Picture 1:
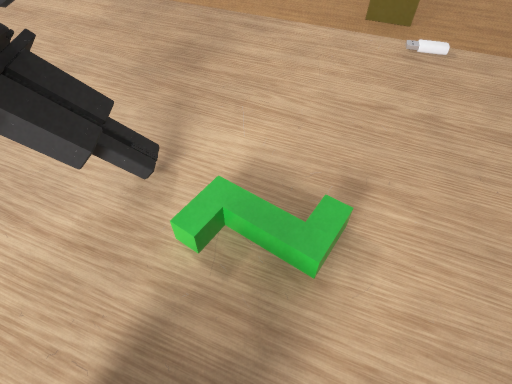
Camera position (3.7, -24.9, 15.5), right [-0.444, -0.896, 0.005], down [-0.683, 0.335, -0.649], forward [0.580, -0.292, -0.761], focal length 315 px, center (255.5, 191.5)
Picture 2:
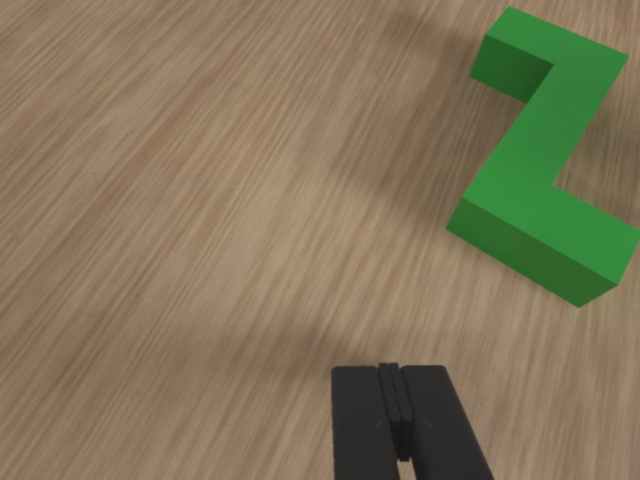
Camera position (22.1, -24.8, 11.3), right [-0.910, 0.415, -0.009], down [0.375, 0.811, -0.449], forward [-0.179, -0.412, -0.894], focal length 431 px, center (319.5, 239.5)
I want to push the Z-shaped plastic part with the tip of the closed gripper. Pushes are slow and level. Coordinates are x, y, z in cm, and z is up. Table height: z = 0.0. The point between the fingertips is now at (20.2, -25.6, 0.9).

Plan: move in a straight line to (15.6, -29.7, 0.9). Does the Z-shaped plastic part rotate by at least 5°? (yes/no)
yes

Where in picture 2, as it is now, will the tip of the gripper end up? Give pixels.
(457, 177)

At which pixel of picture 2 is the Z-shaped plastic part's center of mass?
(539, 140)

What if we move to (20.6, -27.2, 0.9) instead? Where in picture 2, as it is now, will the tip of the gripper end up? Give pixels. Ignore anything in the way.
(339, 325)

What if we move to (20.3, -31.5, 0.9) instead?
(286, 187)
